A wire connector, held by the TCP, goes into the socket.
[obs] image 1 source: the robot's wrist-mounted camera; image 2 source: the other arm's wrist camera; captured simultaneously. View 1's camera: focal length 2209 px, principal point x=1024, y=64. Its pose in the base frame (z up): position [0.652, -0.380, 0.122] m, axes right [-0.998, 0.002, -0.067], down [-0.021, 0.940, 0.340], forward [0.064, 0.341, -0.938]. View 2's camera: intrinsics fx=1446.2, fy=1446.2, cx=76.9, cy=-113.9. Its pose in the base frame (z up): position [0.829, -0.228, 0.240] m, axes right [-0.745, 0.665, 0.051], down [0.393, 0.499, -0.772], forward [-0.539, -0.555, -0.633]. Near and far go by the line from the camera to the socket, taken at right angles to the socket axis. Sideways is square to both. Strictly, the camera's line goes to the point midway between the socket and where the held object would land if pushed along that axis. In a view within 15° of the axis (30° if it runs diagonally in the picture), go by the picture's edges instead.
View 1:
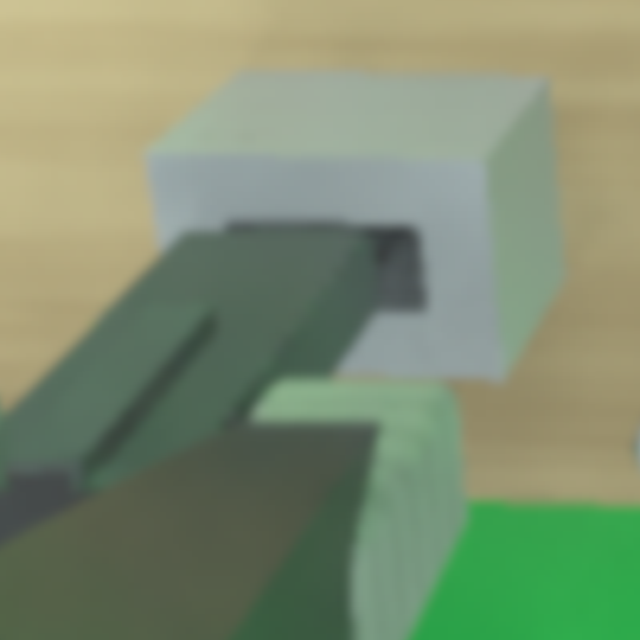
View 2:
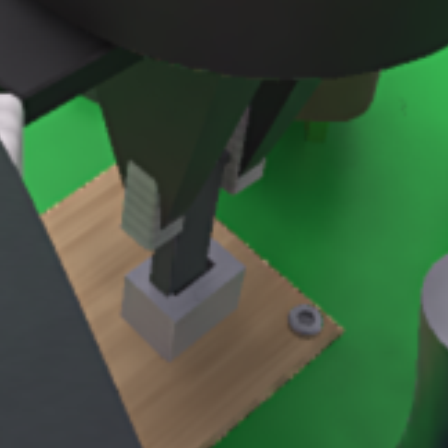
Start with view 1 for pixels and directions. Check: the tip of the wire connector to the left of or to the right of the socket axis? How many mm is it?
Left, 1.7 mm
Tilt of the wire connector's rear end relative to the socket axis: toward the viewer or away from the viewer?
Toward
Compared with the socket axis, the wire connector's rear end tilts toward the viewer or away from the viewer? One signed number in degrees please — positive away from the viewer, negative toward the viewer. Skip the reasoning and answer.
-5
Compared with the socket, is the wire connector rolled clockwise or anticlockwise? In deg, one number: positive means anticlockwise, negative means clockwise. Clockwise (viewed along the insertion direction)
1
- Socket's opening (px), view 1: x=326, y=267
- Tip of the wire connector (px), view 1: x=281, y=269
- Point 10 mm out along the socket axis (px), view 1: x=254, y=352
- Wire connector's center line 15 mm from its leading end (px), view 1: x=182, y=390
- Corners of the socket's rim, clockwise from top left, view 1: x=222, y=219, x=420, y=224, x=429, y=315, x=235, y=309
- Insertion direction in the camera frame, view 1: [0.07, -0.34, 0.94]
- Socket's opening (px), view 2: x=185, y=271
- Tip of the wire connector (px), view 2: x=177, y=275
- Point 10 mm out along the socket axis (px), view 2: x=191, y=237
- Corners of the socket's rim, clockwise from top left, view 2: x=154, y=277, x=196, y=246, x=216, y=264, x=175, y=297
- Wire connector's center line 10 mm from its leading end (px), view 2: x=183, y=238
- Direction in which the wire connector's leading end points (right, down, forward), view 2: [-0.07, 0.82, 0.57]
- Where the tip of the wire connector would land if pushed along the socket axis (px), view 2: x=176, y=277
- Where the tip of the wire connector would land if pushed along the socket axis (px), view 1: x=285, y=265
